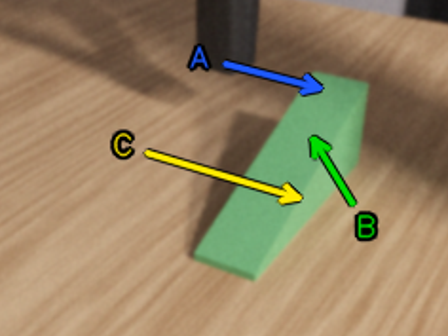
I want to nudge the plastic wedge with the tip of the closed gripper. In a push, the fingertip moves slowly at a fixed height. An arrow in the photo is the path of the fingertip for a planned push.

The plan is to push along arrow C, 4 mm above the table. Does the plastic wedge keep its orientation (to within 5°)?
No

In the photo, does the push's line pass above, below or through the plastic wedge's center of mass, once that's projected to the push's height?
Below it

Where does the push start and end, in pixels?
From (147, 153) to (298, 197)
